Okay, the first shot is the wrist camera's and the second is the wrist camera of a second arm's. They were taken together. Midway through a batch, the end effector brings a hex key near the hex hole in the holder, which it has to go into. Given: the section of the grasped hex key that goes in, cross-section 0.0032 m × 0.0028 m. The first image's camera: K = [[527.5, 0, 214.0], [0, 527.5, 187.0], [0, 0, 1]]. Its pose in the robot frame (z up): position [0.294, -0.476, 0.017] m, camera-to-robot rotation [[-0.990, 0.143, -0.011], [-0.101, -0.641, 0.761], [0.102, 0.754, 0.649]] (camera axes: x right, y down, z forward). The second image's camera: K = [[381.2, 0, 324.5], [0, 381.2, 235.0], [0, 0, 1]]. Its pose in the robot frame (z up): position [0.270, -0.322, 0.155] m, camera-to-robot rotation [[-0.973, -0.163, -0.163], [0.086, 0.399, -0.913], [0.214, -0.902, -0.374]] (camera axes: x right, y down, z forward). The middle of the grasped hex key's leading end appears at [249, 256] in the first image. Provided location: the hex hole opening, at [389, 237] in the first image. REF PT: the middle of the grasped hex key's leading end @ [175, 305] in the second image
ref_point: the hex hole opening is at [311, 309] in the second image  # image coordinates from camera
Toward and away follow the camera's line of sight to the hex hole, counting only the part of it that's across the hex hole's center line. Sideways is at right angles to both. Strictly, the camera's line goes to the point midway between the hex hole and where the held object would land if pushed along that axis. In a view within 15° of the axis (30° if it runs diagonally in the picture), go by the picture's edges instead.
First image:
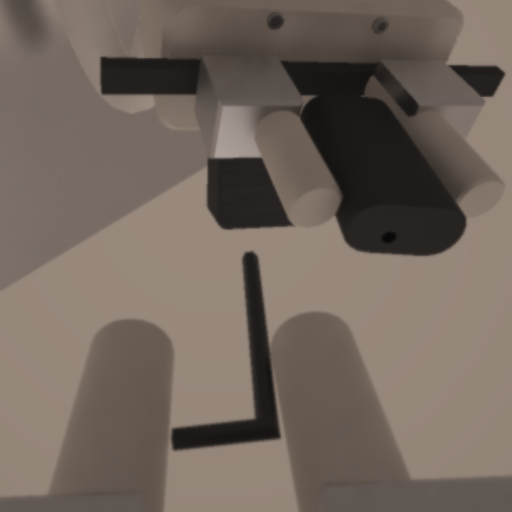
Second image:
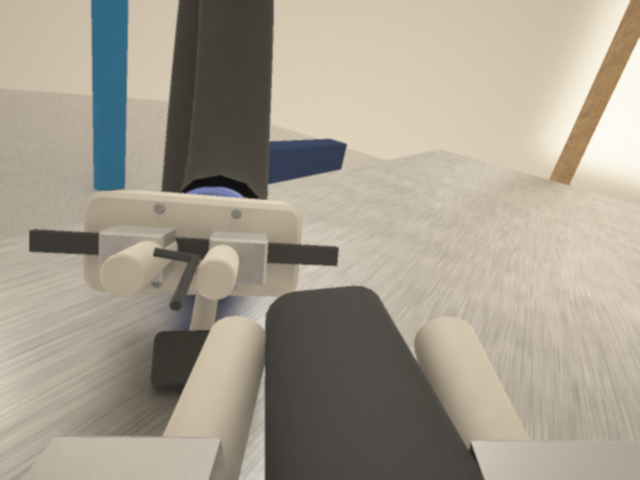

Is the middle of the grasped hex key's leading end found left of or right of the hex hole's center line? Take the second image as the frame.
Left
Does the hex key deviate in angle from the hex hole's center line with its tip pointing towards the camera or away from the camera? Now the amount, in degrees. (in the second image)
Towards, 5°
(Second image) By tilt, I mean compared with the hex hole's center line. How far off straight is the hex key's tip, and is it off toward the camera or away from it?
5°, toward the camera
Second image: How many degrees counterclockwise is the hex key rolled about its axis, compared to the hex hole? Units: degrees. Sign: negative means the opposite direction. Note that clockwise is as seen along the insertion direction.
17
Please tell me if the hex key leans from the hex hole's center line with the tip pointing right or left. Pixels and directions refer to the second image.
Right
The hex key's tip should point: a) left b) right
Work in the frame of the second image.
a
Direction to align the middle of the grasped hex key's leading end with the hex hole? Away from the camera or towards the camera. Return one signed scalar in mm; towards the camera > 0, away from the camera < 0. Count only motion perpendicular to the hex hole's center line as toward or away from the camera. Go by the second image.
8.1
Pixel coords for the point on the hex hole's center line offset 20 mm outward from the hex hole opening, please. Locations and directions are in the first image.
[422, 305]
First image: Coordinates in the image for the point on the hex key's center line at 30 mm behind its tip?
[262, 382]
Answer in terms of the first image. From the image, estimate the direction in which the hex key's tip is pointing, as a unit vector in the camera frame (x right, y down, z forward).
[-0.01, -0.51, 0.86]
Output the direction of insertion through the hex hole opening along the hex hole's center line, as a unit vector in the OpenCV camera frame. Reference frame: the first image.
[-0.05, -0.58, 0.81]
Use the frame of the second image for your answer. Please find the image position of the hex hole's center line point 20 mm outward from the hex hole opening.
[303, 273]
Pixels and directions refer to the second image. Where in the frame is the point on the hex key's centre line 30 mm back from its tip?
[191, 266]
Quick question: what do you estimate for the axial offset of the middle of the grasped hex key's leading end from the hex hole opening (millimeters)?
10.6 mm
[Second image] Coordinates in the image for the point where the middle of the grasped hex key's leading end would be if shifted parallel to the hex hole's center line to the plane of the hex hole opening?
[164, 329]
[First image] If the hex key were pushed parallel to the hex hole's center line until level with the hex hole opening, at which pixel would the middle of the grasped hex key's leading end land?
[244, 222]
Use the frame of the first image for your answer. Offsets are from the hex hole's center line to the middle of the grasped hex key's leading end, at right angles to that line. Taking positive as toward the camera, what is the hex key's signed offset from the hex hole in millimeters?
+16.5 mm
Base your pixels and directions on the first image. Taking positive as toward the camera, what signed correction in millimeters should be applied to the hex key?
-16.5 mm
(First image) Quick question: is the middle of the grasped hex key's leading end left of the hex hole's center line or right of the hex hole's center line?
Left
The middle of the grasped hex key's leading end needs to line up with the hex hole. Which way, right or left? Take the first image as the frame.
Right
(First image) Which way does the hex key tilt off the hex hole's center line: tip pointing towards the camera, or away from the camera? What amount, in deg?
Away, 5°
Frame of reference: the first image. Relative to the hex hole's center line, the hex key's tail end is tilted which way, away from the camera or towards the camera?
Towards
